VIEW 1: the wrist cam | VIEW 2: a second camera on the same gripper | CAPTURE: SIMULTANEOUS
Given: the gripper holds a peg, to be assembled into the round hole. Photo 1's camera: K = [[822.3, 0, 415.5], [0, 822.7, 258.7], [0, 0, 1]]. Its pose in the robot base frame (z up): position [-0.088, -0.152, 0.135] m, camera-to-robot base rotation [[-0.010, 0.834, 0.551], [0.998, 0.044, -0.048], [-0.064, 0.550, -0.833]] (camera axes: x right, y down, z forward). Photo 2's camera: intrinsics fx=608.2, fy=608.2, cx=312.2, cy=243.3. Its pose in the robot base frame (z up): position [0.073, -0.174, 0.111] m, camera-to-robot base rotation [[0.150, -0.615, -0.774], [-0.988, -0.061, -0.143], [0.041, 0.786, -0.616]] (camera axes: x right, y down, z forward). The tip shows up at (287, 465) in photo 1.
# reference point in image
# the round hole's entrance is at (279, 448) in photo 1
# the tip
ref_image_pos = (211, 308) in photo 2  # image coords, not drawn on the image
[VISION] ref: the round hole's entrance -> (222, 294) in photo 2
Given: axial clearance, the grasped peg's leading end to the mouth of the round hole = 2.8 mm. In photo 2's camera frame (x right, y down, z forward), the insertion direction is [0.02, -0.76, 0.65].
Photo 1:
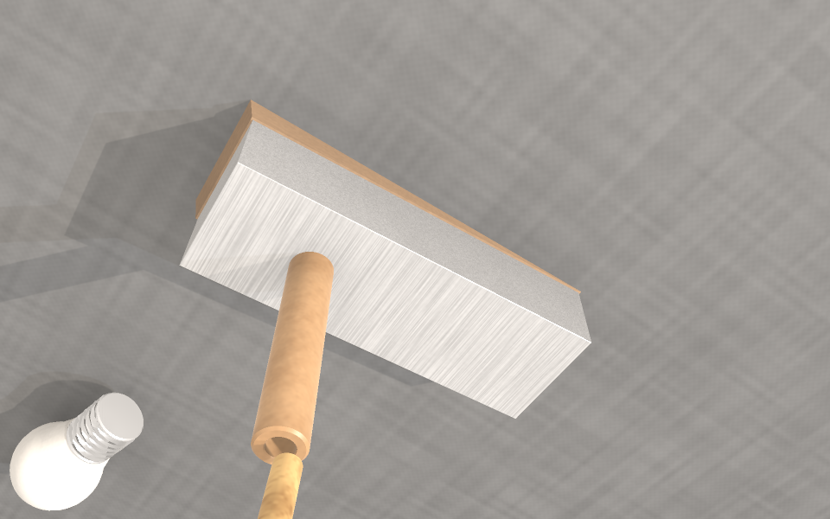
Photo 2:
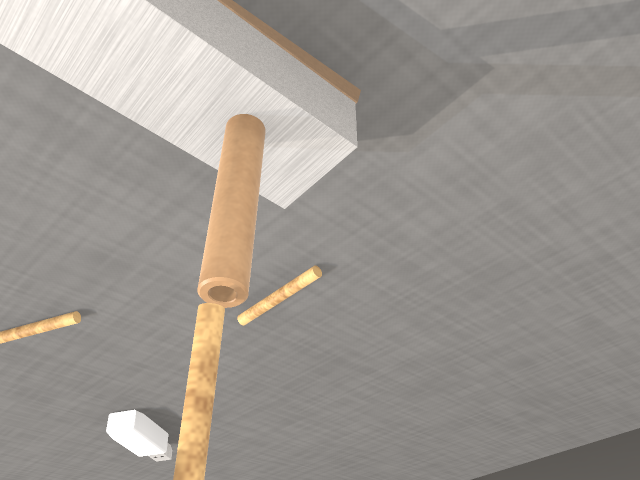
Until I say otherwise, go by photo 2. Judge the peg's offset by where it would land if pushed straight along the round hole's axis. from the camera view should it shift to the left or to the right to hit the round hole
to the right
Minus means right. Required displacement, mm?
-1 mm
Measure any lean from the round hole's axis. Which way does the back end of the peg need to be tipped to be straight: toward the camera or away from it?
The back end needs to be tipped toward the camera.
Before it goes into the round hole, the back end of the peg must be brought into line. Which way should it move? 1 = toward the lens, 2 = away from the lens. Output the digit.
1
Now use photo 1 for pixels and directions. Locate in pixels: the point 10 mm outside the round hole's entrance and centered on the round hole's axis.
(269, 511)
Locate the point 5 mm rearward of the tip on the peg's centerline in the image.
(281, 490)
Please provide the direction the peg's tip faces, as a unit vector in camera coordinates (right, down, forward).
[0.00, -0.39, 0.92]
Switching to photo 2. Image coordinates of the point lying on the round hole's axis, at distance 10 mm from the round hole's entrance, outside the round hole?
(214, 351)
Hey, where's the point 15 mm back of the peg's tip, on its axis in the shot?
(198, 408)
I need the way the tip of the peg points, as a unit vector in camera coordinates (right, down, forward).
[0.05, -0.88, 0.47]
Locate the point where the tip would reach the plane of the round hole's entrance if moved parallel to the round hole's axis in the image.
(213, 293)
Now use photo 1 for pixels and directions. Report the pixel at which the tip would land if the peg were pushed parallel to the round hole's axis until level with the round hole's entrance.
(290, 449)
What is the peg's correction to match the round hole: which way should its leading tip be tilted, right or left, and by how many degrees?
Left, 3 degrees
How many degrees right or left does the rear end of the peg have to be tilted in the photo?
3° right.
